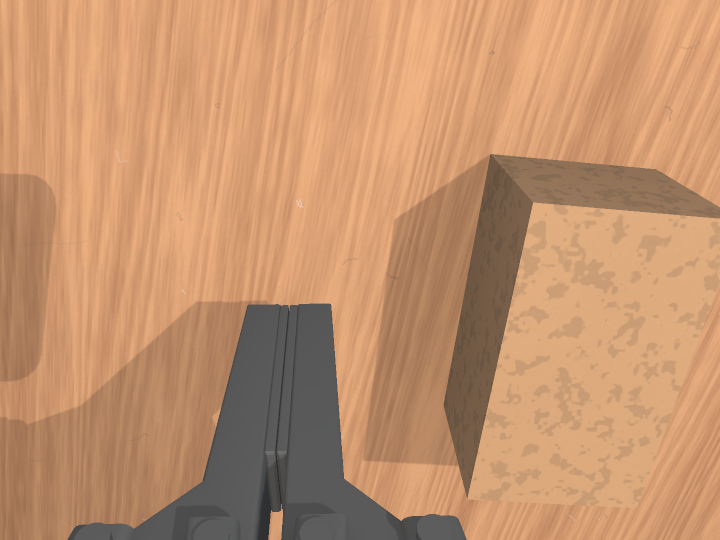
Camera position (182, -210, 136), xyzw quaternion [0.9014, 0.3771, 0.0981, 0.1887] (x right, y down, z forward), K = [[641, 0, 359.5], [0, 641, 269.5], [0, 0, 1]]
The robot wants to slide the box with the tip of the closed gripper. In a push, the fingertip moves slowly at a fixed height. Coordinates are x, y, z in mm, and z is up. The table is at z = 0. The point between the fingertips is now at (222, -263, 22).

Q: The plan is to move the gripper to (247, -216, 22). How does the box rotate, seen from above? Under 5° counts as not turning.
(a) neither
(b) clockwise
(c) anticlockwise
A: b

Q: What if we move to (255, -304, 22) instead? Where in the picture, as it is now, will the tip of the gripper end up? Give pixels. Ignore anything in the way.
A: (275, 526)

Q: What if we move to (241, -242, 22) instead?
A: (432, 327)
